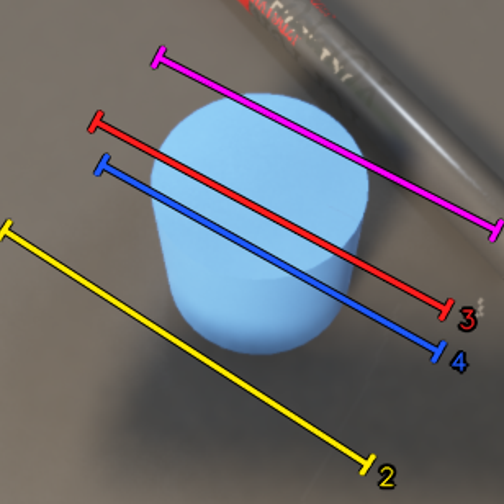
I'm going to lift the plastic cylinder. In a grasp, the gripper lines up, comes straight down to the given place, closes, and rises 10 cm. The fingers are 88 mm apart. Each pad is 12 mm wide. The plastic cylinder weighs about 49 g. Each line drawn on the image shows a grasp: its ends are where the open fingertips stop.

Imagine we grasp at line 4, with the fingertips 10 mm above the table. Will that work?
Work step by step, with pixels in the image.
Open fingertips: (102, 164) and (438, 351)
Way in: clear.
The fingers overlap it by 29 mm from their tips.
Width at the pads: 42 mm
Once gripped, the pads press on it head-on.
Weight: about 49 g
Center of mass: (259, 226), 1 mm horizontally from the middle of where it's gripped
The pads can hold that.
Answer: Yes.
